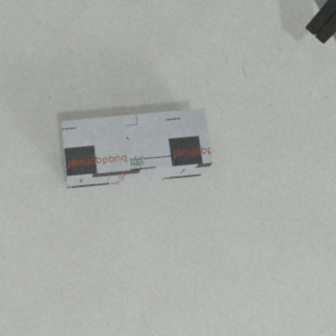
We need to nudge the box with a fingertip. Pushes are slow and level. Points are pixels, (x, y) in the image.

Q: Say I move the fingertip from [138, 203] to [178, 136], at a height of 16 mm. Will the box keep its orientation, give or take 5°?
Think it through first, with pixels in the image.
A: In the image, it goes mostly up.
The center of mass is at [133, 149].
The push's line passes right of the center of mass.
Pushing up, right of the center of mass, turns it counterclockwise.
Answer: No.
